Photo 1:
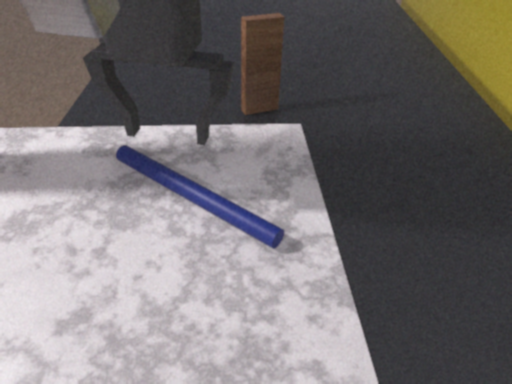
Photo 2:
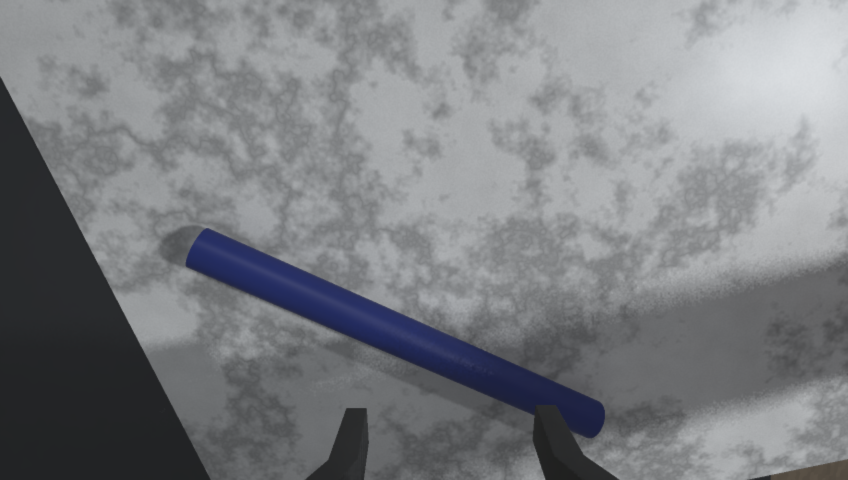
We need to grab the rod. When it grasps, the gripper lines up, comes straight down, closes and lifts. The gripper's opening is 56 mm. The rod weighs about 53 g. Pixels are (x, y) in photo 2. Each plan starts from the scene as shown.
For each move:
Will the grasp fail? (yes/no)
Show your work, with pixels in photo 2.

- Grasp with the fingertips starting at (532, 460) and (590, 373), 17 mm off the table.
Way in: clear.
The fingers overlap it by 2 mm from their tips.
They meet a corner or a slope.
That's too steep for friction to hold.
Answer: yes

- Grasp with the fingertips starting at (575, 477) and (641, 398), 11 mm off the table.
Way in: clear.
Between the pads: nothing. They close 5 mm to the side of it.
Answer: yes

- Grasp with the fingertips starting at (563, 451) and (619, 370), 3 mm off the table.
Way in: clear.
The fingers overlap it by 16 mm from their tips.
Width at the pads: 18 mm
Once gripped, the pads press on it head-on.
Weight: about 53 g
Center of mass: (409, 339), 101 mm horizontally from the middle of where it's gripped
The pads can hold that.
Answer: no

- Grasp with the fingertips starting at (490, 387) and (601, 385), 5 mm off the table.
Way in: a finger hits the rod at (494, 392).
Answer: yes

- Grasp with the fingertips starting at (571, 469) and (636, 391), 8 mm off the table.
Way in: clear.
Between the pads: nothing. They close 3 mm to the side of it.
Answer: yes
